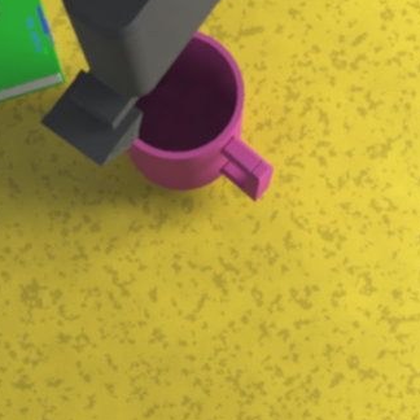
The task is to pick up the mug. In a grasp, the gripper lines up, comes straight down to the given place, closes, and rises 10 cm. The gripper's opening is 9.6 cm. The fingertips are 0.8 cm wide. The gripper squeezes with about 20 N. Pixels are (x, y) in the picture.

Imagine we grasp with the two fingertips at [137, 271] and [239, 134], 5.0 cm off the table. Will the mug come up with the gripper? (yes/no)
no
